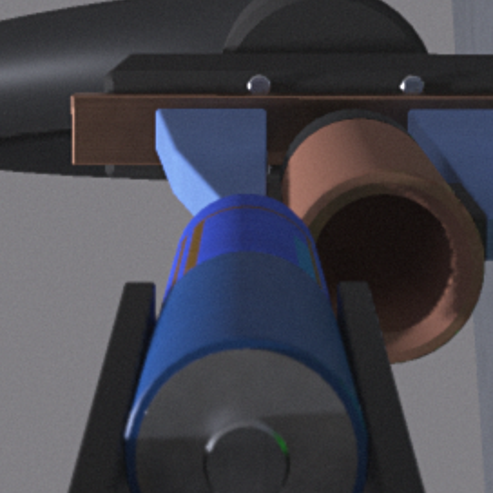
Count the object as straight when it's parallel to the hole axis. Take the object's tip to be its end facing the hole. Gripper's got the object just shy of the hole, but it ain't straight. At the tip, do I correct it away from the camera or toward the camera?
Toward
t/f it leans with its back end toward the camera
true
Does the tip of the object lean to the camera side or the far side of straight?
It leans to the far side, by 3°.
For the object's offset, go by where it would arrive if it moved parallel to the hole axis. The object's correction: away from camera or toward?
Away from the camera.
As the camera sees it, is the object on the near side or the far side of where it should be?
the near side
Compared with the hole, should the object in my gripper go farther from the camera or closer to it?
It should go farther from the camera.
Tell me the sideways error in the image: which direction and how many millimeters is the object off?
Left, 17.6 mm
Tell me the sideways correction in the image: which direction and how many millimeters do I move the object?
Right, 17.6 mm
